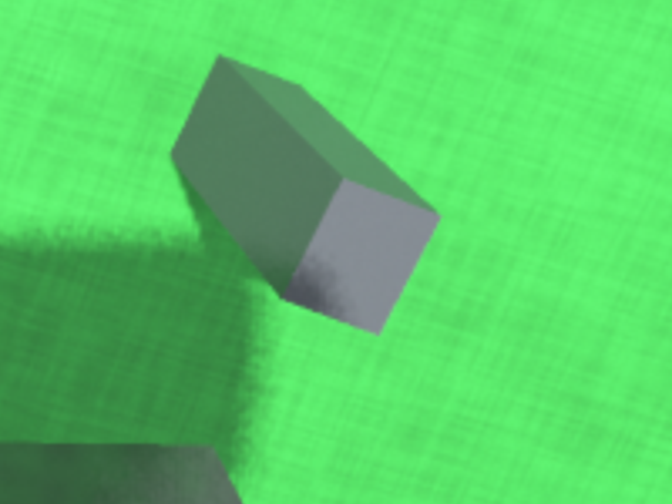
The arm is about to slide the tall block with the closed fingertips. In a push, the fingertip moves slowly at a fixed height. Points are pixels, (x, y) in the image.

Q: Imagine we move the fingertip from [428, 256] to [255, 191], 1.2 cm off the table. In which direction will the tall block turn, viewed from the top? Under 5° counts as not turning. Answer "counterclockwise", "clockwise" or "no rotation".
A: clockwise
